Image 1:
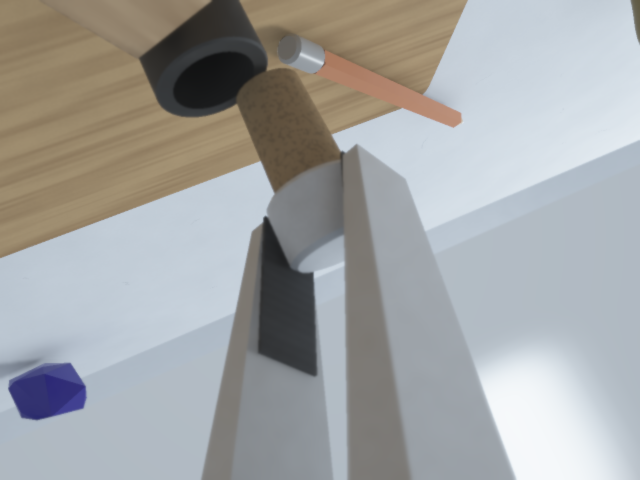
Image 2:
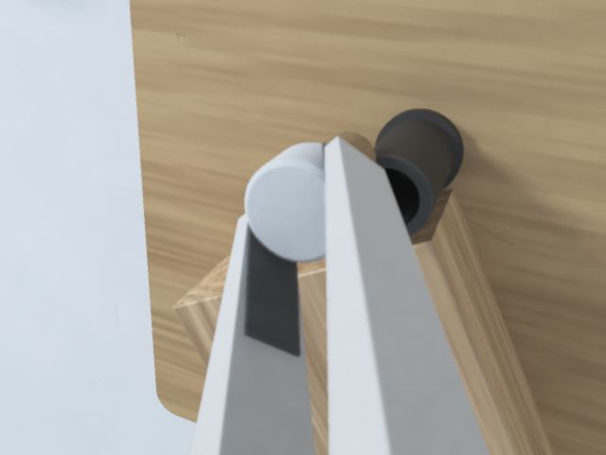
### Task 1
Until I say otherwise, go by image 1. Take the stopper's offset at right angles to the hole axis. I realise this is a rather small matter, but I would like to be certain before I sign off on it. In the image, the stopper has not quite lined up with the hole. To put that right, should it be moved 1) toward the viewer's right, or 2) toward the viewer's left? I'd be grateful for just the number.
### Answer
2
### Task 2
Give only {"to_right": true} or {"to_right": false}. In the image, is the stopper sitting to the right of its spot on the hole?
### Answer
{"to_right": true}
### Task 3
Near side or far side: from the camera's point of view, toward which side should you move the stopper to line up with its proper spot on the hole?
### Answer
Near side
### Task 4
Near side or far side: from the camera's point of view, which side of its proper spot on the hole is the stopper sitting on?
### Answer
Far side
